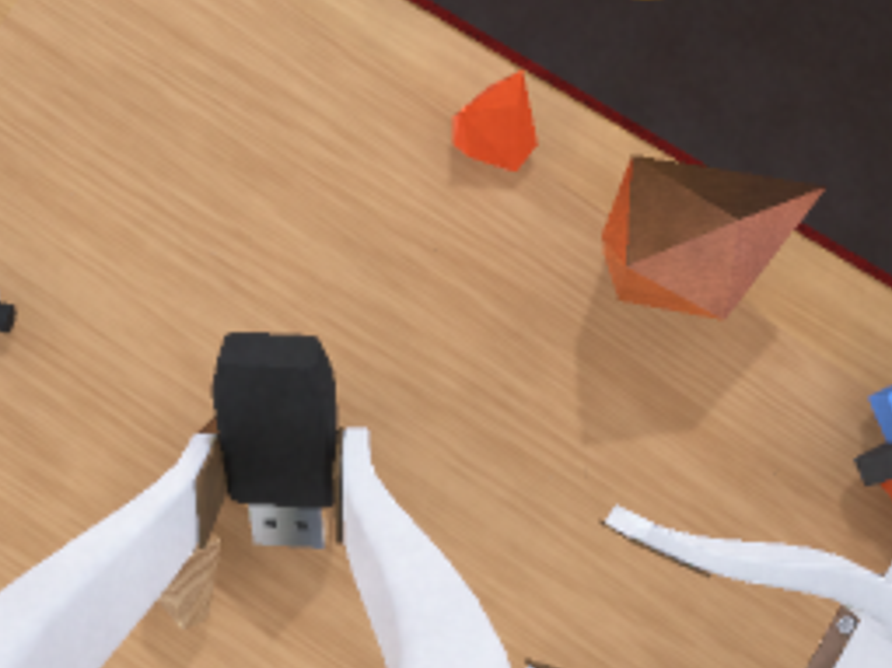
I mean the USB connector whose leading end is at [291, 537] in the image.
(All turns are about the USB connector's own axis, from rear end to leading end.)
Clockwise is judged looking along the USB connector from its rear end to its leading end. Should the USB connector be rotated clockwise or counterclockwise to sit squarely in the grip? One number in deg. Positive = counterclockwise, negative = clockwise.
8

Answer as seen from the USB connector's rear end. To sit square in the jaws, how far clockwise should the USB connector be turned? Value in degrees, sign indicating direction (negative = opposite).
-8

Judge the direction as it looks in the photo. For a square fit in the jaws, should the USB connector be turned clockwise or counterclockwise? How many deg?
Counterclockwise, 8°

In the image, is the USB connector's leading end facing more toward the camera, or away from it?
Away
